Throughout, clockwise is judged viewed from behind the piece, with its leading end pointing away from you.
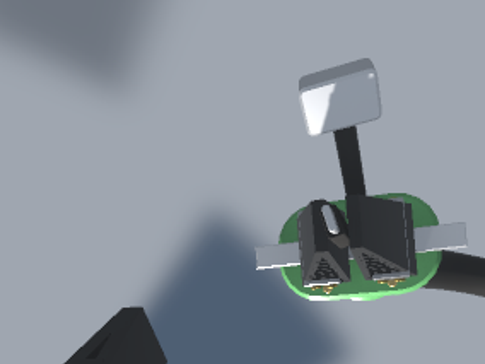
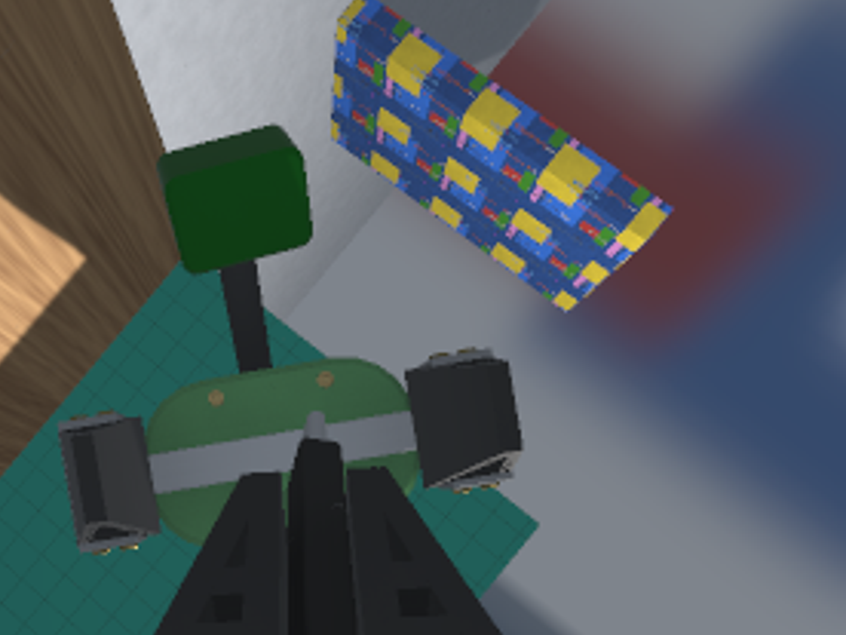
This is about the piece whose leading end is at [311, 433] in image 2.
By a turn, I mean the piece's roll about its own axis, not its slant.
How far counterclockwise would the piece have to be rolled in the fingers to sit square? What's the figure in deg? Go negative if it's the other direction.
+14.0
